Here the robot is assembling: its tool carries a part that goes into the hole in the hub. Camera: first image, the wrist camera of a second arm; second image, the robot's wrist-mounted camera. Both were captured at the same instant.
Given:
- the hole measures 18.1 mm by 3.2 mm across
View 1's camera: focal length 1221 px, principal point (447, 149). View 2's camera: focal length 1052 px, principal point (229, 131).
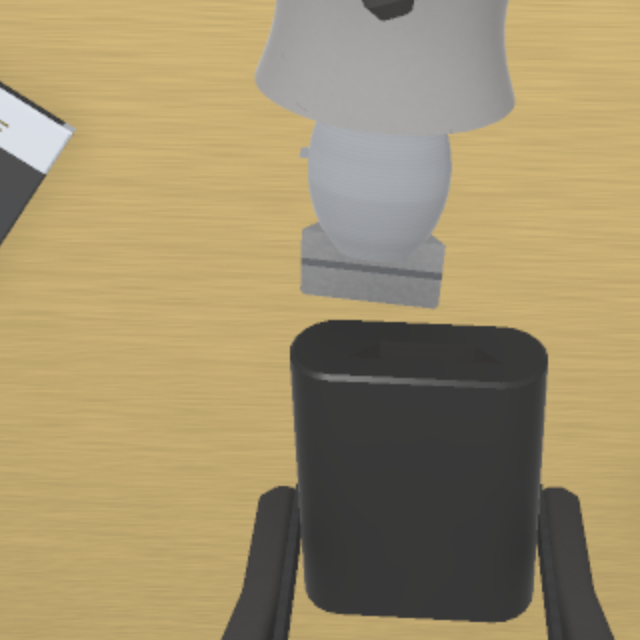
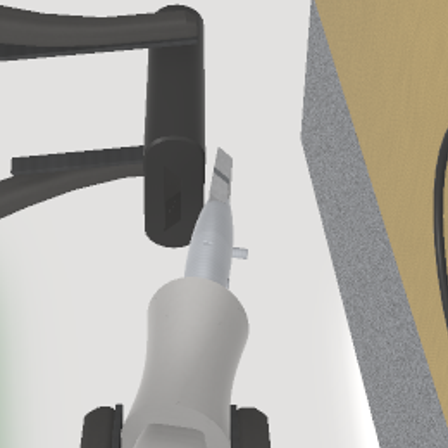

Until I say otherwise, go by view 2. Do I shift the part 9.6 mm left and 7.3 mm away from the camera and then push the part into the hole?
Not yet. Tilt the part's back end 9° right and 5° toward the camera, pivoting on its tip. Then make that move, and guide it straight in.
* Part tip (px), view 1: (370, 294)
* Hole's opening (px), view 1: (426, 351)
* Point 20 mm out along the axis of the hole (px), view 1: (426, 205)
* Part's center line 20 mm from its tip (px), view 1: (379, 168)
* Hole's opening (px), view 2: (172, 199)
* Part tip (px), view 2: (224, 176)
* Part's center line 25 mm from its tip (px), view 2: (203, 292)
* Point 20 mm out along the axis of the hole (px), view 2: (170, 285)
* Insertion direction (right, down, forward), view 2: [-0.02, -0.69, 0.73]
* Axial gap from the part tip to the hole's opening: 1.1 mm
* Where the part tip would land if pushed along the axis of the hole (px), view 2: (224, 172)
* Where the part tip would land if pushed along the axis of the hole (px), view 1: (370, 301)
